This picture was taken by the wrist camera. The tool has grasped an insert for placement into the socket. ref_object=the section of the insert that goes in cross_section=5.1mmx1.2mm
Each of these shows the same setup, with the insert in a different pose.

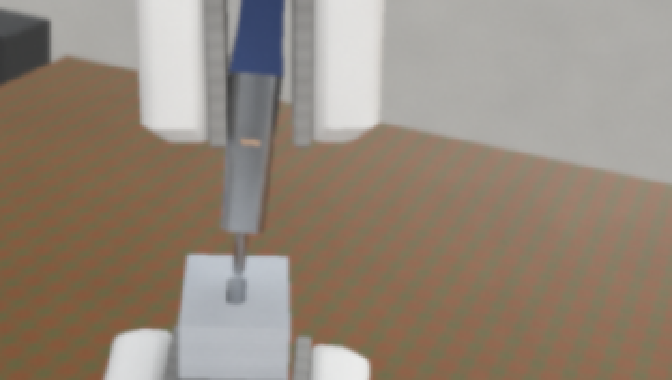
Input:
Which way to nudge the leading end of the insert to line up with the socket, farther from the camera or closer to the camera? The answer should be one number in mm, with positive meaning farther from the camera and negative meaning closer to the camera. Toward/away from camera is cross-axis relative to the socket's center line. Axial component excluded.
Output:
0.0
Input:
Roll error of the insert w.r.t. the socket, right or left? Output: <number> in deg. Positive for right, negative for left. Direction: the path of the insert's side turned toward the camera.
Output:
0
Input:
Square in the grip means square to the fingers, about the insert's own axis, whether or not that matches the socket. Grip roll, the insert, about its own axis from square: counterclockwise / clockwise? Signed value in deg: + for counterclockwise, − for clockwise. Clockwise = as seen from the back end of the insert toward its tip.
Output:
0
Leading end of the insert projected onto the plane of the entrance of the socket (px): (238, 289)
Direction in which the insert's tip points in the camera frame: [-0.09, 0.96, 0.27]

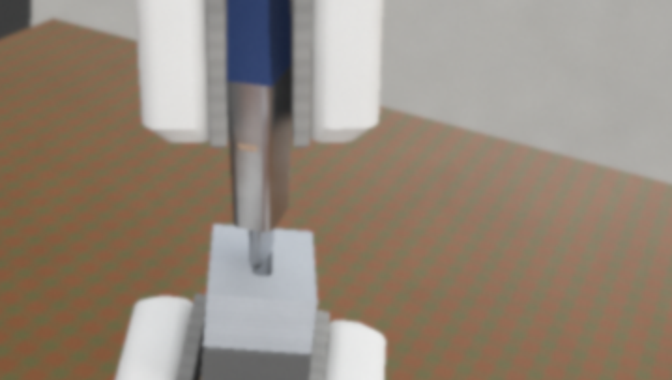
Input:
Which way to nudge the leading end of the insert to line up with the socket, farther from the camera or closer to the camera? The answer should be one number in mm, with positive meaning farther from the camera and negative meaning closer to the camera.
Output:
-0.2
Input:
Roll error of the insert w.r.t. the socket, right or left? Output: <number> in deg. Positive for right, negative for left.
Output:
-19
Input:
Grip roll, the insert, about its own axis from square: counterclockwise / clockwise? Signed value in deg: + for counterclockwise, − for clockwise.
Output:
-19
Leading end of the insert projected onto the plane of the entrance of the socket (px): (261, 260)
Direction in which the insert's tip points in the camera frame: [0.01, 0.90, 0.44]

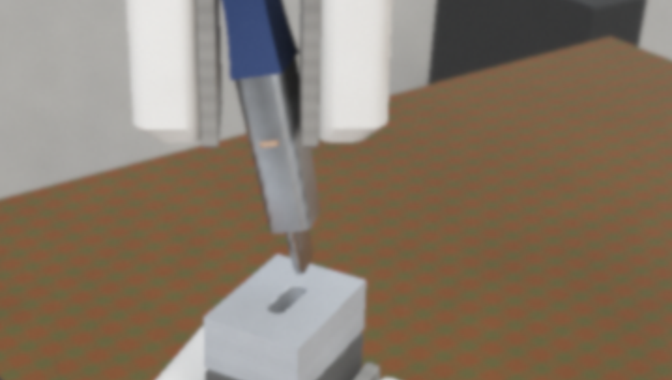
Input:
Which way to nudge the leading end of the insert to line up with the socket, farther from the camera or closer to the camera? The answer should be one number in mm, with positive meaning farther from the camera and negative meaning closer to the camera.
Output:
-0.1
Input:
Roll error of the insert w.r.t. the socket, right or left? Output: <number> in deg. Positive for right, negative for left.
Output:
17
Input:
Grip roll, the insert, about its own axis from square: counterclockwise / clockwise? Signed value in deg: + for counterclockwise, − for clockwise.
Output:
-14
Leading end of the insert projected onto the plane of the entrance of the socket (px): (303, 298)
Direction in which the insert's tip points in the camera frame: [0.19, 0.94, 0.28]

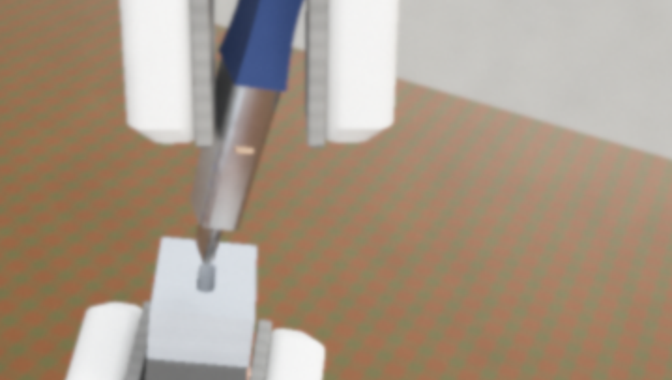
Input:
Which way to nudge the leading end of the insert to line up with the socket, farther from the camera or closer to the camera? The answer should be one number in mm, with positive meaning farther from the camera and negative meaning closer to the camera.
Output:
4.0
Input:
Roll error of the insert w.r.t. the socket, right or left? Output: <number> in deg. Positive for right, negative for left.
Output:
14
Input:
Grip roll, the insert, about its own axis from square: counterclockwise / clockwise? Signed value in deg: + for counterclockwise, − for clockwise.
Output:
14
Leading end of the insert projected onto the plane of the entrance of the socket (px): (199, 297)
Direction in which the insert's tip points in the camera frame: [-0.24, 0.87, 0.43]

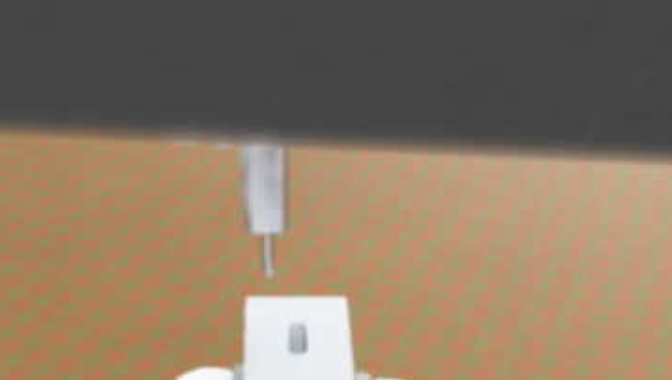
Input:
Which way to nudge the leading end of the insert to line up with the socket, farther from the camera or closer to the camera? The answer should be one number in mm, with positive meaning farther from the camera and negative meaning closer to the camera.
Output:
-1.3
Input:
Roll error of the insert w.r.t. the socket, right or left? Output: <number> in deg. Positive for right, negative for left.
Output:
0
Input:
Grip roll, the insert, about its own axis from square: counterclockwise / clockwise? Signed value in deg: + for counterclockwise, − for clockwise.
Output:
0
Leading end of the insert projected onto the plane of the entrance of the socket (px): (269, 329)
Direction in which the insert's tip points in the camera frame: [0.04, 0.95, 0.31]

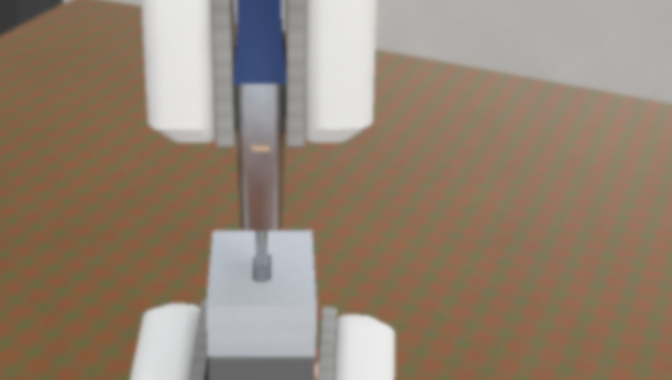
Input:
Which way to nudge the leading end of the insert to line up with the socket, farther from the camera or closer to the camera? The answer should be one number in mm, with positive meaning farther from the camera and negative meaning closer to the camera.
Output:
0.0
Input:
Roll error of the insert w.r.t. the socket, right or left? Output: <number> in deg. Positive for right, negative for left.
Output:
0
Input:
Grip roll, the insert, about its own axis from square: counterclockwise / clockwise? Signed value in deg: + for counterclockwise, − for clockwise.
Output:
0
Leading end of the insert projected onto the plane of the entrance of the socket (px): (261, 266)
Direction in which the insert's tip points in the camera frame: [0.01, 0.90, 0.44]

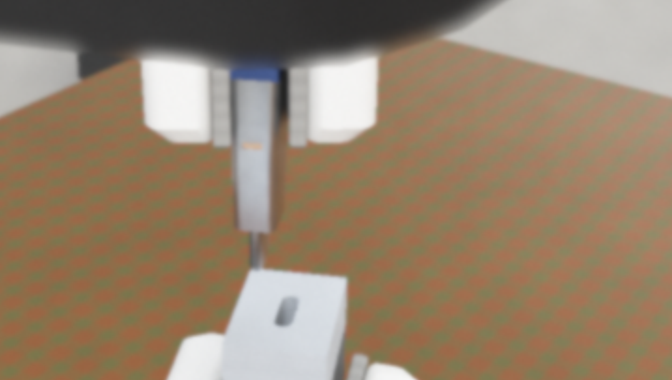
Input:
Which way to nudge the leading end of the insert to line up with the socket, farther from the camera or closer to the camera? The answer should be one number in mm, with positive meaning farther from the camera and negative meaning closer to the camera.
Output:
1.0
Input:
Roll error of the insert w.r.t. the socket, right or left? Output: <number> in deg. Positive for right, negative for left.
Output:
0
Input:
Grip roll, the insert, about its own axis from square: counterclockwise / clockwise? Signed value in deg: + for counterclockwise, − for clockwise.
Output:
-11
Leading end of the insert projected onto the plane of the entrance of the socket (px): (260, 315)
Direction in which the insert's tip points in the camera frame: [0.00, 0.92, 0.39]
